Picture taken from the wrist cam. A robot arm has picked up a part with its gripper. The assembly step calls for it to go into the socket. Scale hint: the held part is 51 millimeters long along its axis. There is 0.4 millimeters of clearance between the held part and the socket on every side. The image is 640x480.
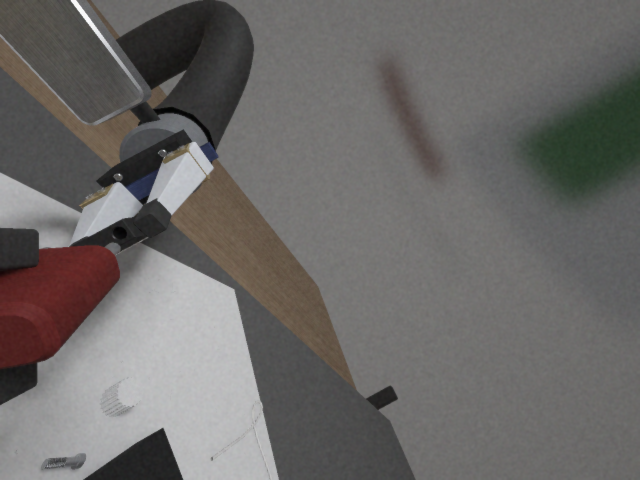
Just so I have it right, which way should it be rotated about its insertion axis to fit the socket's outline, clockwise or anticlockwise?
Anticlockwise
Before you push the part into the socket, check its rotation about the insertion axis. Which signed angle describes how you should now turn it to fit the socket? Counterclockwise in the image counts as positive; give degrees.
+28°
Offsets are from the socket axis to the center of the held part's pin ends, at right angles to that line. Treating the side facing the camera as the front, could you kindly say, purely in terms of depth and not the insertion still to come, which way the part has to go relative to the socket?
Toward the back
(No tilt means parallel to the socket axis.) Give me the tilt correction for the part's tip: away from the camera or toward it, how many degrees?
Toward the camera, 8°
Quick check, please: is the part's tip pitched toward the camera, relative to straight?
No
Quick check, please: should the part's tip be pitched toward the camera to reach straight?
Yes
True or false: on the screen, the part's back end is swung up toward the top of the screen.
False
